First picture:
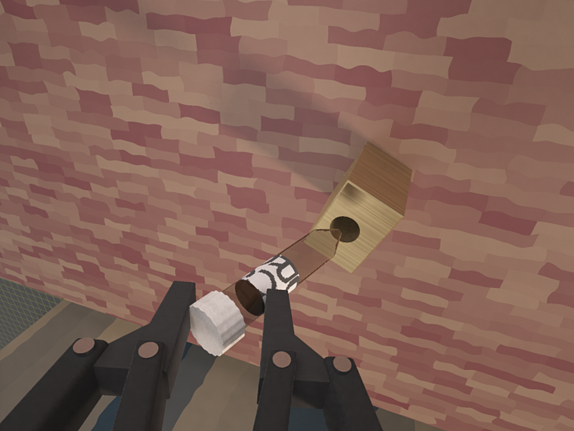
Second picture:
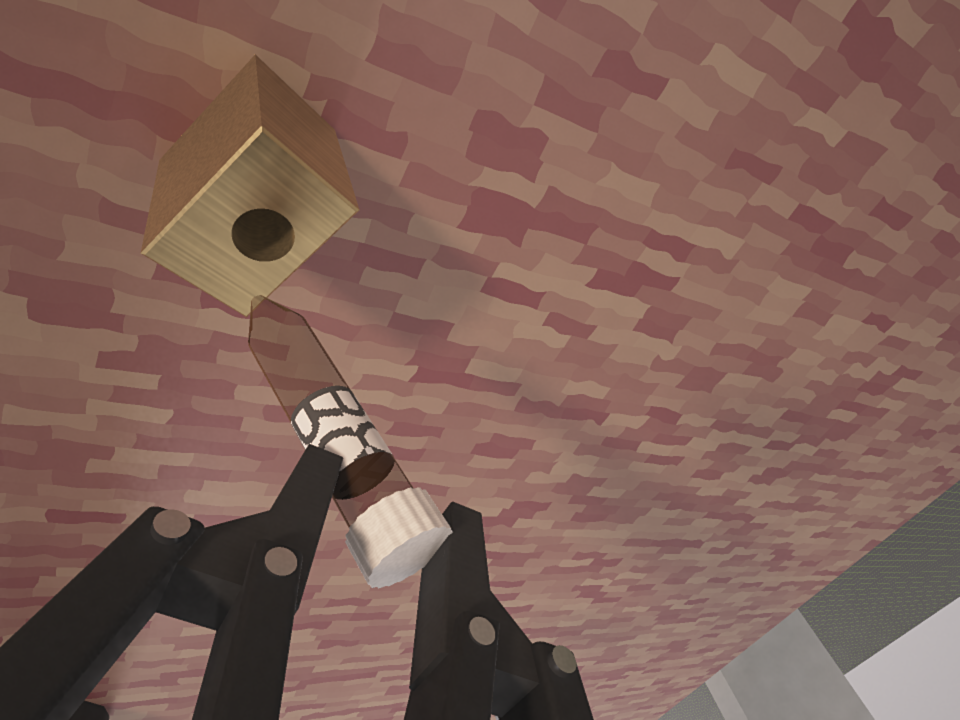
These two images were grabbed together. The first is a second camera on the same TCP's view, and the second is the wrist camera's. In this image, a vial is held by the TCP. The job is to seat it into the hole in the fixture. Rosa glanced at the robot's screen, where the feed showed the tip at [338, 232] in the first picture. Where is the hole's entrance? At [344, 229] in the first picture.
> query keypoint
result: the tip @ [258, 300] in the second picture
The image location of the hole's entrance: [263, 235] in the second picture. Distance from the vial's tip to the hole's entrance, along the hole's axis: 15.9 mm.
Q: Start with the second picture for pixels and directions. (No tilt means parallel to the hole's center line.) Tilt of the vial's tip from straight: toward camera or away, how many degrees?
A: Toward, 7°
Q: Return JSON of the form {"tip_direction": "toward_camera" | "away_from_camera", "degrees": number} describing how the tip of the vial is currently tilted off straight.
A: {"tip_direction": "toward_camera", "degrees": 7}
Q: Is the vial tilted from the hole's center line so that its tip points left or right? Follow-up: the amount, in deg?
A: 19° left
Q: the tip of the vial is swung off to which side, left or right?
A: left
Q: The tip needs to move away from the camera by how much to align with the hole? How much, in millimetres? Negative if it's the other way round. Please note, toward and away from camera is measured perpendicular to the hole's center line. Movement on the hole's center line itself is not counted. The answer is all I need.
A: -8.0
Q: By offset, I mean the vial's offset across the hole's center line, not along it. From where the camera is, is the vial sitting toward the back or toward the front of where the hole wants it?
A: back
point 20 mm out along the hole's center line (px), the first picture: [334, 253]
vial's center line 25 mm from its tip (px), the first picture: [302, 259]
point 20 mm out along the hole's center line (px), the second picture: [266, 281]
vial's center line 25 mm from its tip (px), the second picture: [302, 374]
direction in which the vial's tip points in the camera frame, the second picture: [-0.55, -0.68, 0.49]
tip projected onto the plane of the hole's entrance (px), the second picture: [256, 264]
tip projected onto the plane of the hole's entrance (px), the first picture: [346, 214]
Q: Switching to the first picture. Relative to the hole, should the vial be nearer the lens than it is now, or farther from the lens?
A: Farther
